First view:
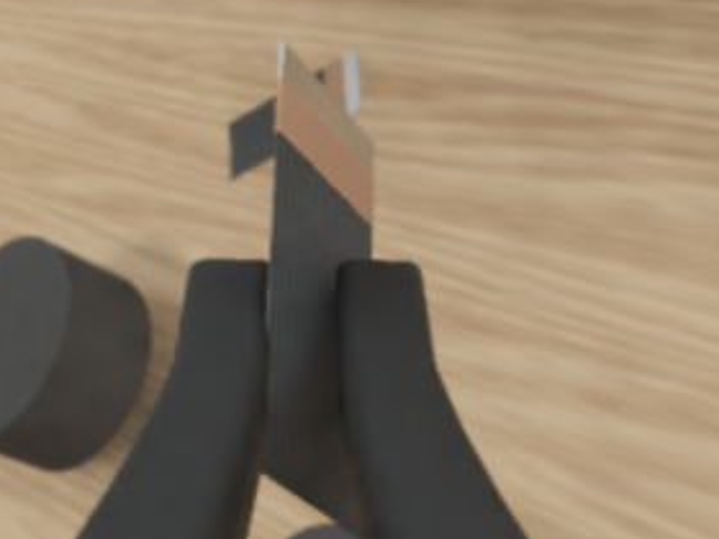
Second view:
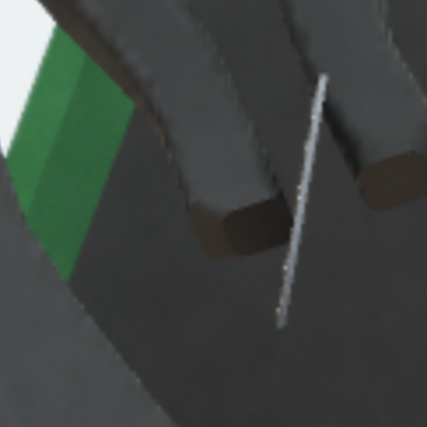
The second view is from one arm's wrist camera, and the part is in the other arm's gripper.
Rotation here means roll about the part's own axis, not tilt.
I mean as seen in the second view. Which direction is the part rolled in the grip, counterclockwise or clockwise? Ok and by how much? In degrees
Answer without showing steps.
Clockwise, 30°
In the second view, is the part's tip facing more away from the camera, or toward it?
Toward
